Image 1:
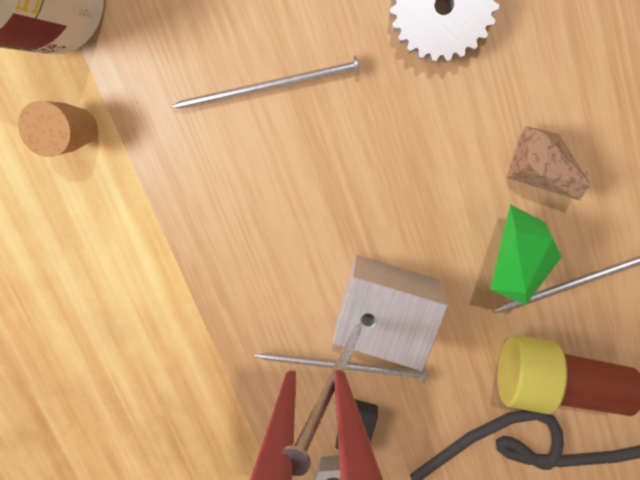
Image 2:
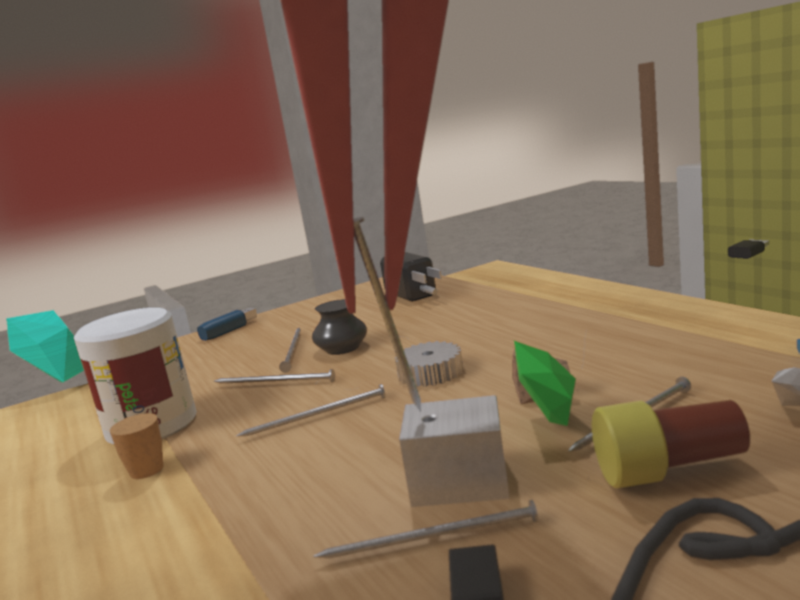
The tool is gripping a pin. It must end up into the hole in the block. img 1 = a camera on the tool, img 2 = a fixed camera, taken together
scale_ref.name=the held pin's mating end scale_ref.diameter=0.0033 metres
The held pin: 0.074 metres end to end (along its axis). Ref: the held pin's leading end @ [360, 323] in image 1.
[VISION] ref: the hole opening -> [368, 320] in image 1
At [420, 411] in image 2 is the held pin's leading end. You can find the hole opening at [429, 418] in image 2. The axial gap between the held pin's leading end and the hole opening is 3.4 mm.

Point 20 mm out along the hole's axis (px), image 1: [366, 346]
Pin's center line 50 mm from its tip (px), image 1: [323, 401]
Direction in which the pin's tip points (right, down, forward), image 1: [0.28, -0.26, 0.92]
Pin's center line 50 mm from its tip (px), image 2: [376, 286]
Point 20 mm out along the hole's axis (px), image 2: [421, 368]
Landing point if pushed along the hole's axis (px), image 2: [421, 419]
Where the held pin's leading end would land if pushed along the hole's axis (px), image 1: [360, 319]
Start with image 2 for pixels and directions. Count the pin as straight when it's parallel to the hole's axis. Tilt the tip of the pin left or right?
Left
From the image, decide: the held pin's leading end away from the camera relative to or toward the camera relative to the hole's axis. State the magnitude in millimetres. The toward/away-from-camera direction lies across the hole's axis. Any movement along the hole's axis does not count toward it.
Toward, 0.1 mm
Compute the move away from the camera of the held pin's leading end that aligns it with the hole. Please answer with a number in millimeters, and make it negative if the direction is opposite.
0.1
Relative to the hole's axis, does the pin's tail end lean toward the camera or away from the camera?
Toward
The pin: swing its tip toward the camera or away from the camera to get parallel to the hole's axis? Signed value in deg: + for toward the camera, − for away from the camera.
2
